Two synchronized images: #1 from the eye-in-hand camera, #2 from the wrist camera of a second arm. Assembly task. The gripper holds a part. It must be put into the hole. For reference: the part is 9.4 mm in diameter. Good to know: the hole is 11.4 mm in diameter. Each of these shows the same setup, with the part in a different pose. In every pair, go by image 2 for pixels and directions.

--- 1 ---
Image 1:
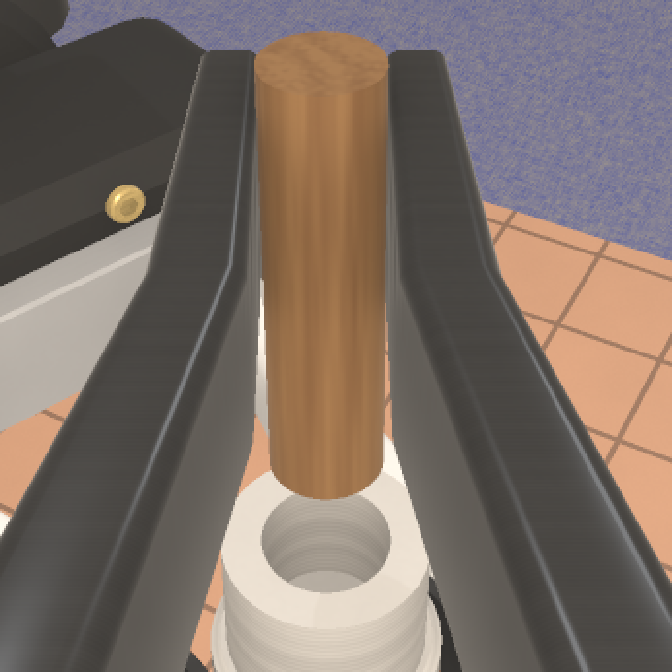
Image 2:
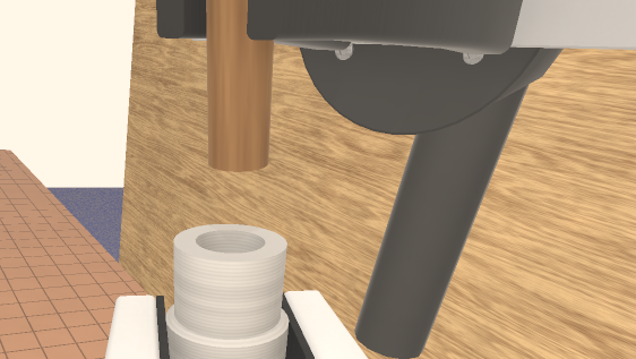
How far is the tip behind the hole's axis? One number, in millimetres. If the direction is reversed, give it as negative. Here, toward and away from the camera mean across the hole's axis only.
1.4

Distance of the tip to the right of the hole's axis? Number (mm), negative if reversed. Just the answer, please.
0.7

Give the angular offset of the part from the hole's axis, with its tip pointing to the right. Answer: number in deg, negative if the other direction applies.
2

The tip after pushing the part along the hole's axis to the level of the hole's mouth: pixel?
(234, 238)

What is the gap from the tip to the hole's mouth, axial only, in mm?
12.3

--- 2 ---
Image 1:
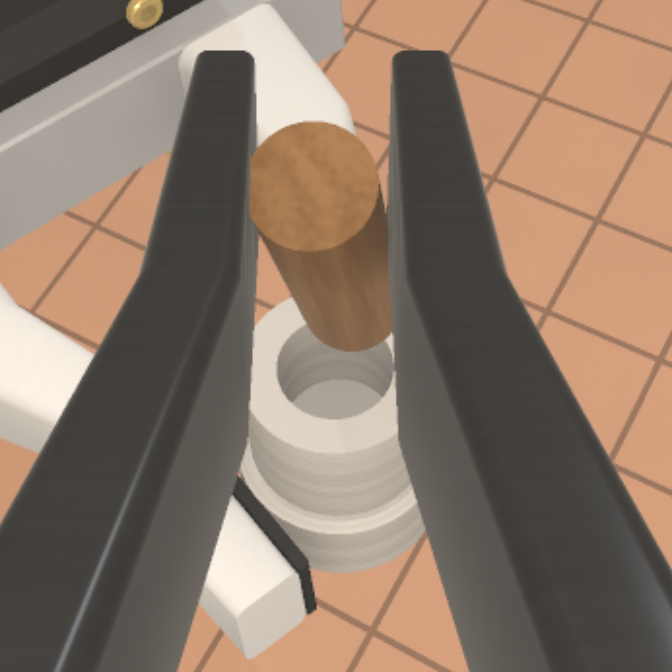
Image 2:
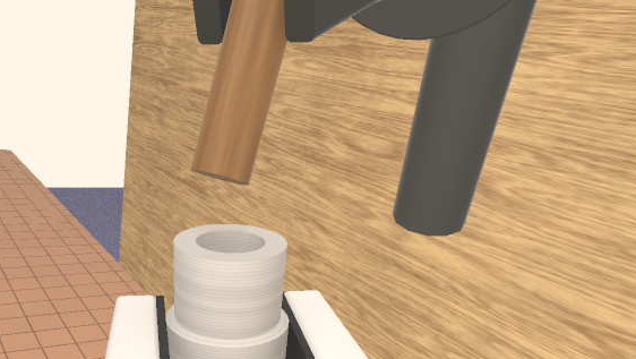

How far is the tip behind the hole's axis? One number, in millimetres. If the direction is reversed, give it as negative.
0.2

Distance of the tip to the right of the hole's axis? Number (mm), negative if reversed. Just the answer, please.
-2.1

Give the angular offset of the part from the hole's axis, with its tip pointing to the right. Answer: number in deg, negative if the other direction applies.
-13

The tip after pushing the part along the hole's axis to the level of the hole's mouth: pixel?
(217, 240)

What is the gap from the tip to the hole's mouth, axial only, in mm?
10.2

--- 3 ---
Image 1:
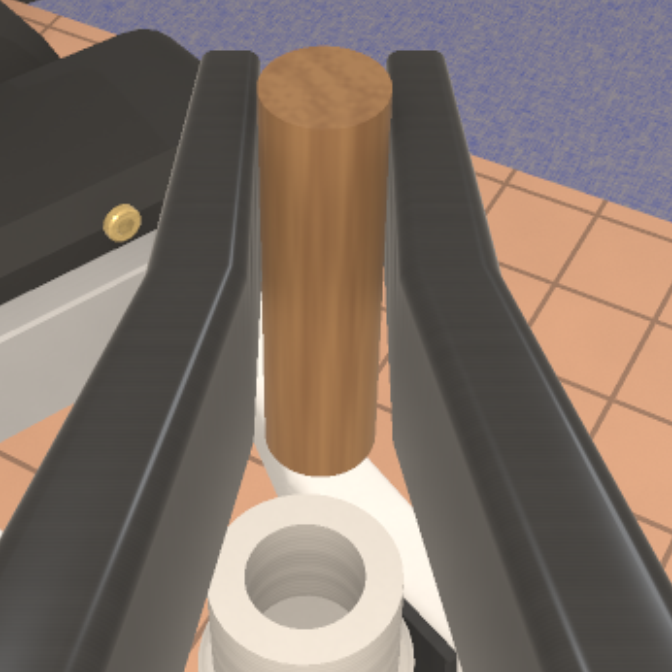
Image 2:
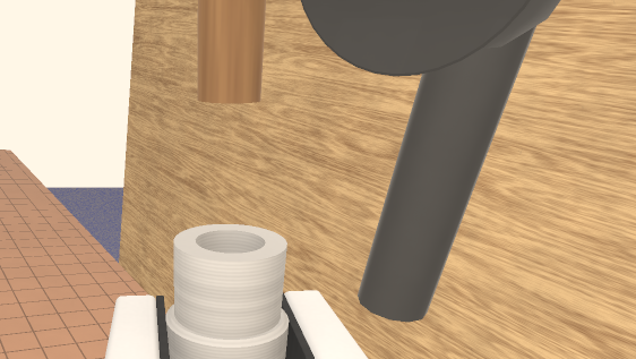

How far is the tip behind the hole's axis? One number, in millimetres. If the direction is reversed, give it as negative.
1.1

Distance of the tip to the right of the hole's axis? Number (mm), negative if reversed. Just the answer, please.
-1.1

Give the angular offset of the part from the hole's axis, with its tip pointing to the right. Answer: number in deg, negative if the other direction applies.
0

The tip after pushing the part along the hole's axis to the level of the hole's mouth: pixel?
(223, 238)

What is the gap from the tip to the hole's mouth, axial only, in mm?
21.3

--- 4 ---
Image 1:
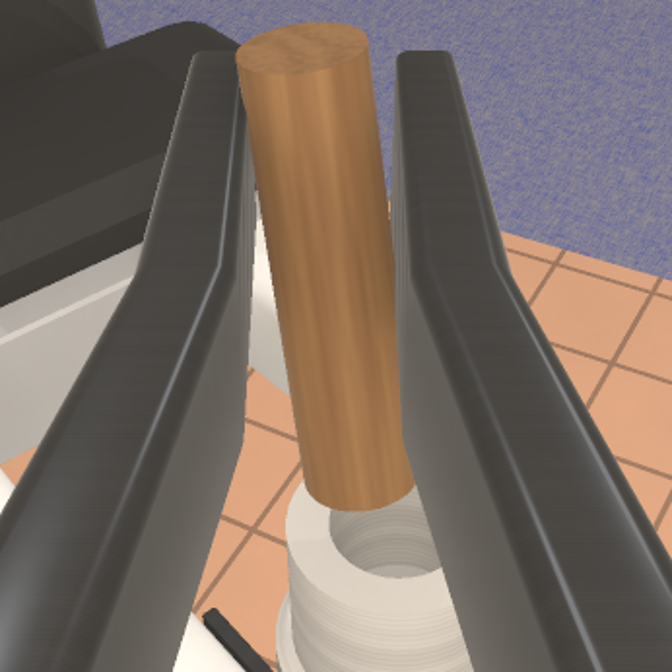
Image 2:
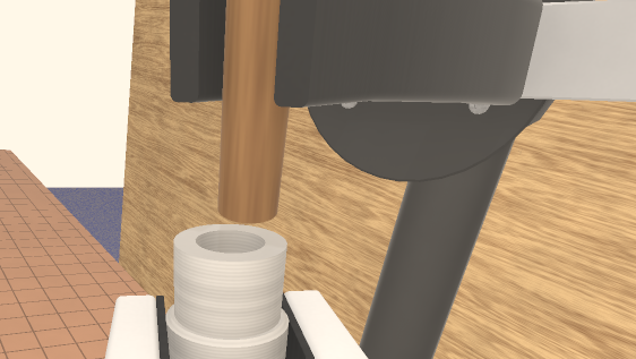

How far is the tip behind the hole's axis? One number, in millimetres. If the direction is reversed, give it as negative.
-1.4

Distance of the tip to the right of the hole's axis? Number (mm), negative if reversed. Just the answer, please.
2.5

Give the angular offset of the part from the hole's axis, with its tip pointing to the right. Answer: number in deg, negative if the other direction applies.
-1

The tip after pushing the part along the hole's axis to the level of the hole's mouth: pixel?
(245, 244)

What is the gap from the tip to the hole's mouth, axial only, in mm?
5.7

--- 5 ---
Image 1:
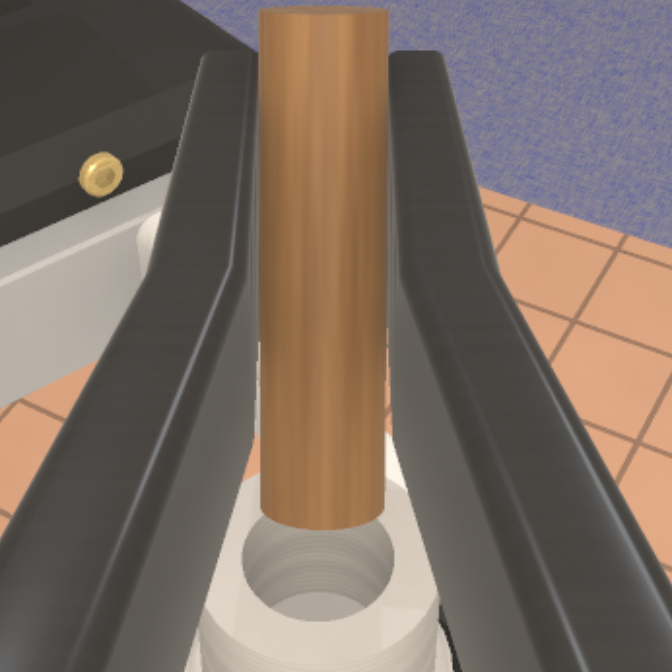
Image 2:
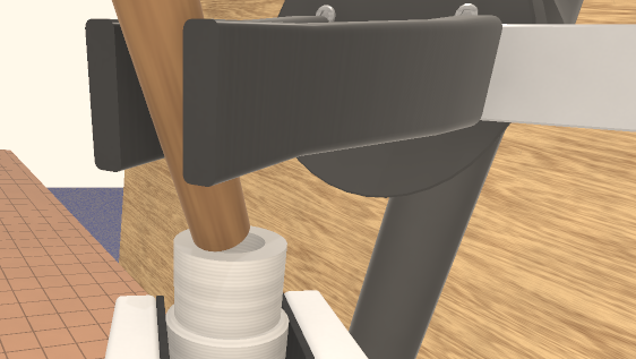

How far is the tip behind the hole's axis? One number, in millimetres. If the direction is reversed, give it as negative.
-2.3

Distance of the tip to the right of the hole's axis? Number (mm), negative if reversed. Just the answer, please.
-1.6

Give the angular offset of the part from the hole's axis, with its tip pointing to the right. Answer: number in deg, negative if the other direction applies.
13

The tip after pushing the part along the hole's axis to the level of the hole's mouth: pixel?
(220, 245)

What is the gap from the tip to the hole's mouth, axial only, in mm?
2.5

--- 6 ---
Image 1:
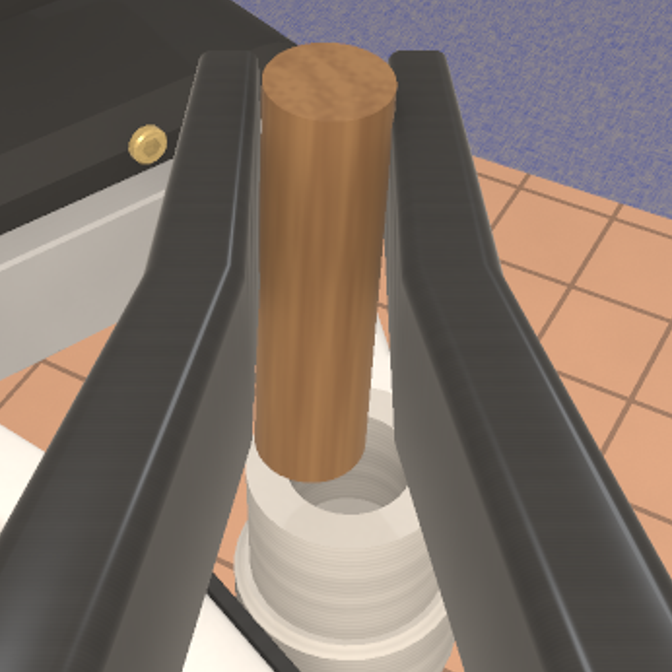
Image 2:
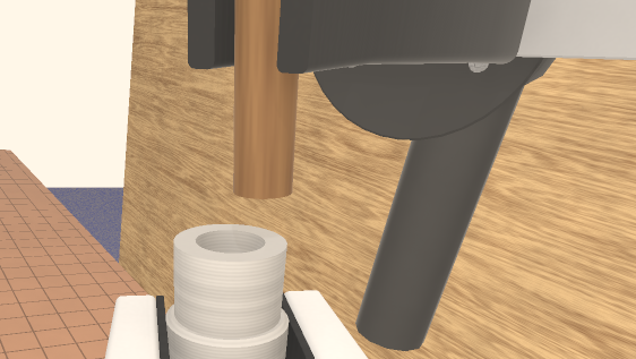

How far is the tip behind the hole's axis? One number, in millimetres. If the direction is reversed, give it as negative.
2.0

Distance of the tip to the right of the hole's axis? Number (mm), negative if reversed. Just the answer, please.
4.8

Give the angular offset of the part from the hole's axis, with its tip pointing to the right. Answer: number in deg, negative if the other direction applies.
2

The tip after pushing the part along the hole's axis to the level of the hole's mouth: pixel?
(259, 238)

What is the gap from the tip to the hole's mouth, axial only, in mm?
7.7
